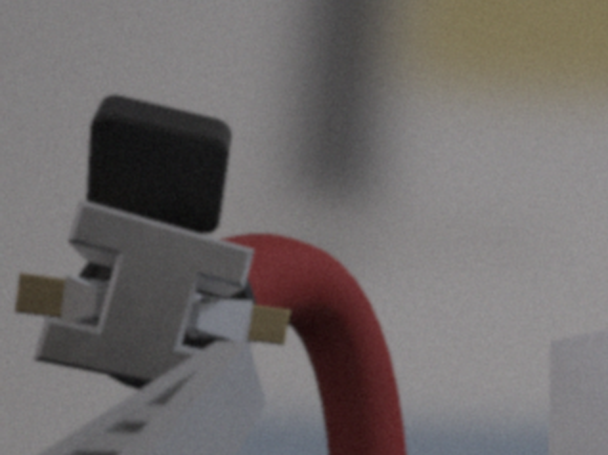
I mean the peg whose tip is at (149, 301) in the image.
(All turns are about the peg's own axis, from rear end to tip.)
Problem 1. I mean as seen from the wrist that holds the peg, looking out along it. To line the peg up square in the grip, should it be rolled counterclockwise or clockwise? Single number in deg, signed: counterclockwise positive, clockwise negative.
-7

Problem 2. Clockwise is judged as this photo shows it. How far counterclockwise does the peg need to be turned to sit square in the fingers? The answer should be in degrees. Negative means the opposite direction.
7

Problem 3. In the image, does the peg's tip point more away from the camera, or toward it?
Toward
